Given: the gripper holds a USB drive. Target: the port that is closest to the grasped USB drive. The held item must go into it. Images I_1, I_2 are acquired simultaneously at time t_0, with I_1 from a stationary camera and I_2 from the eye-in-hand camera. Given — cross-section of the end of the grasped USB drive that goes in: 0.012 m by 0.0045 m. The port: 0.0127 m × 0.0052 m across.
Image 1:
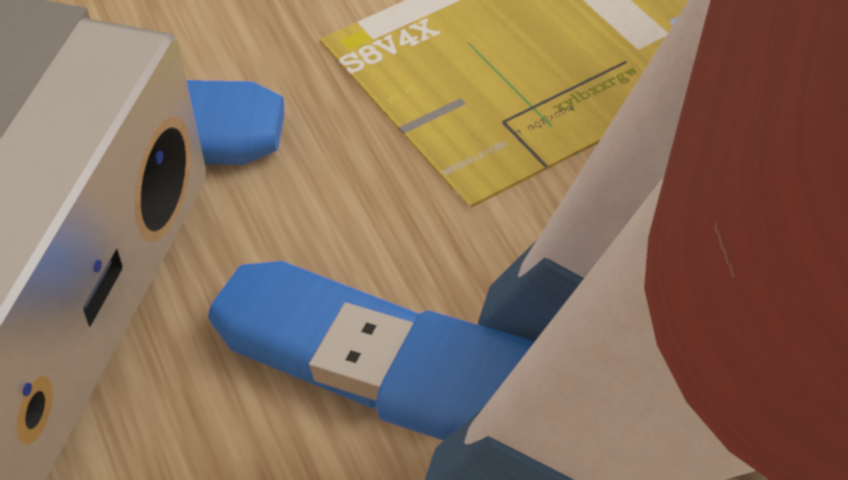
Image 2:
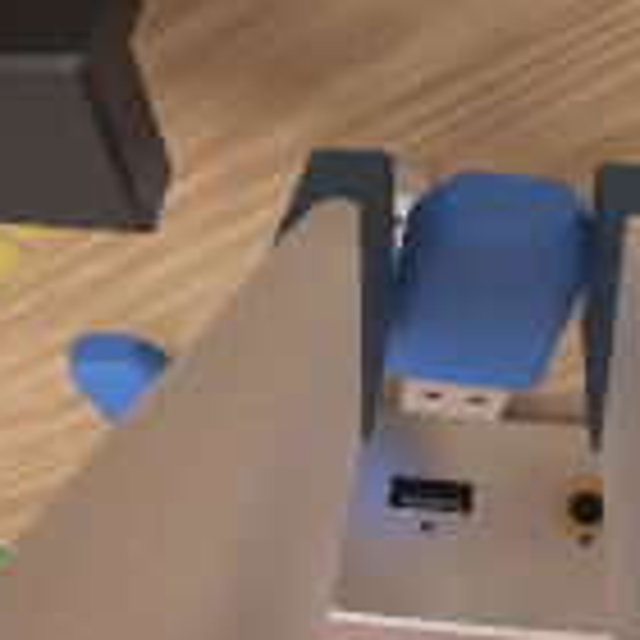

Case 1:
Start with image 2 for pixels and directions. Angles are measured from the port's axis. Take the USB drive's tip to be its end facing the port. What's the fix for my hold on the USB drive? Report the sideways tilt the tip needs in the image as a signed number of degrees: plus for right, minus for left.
7.1°
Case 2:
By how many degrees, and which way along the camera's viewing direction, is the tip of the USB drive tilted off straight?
4.7° away from the camera
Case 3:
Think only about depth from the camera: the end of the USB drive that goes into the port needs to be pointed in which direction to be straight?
Toward the camera
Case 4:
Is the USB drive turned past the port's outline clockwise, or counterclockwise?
counterclockwise
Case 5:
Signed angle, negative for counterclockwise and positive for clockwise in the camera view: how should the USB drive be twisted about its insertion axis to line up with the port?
2.2°
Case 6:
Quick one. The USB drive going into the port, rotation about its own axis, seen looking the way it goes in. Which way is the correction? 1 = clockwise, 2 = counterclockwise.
1
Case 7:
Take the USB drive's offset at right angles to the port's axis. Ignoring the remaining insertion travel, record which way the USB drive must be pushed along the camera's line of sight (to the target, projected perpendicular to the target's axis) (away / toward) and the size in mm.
Away, 4.6 mm
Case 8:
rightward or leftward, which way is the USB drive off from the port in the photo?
rightward
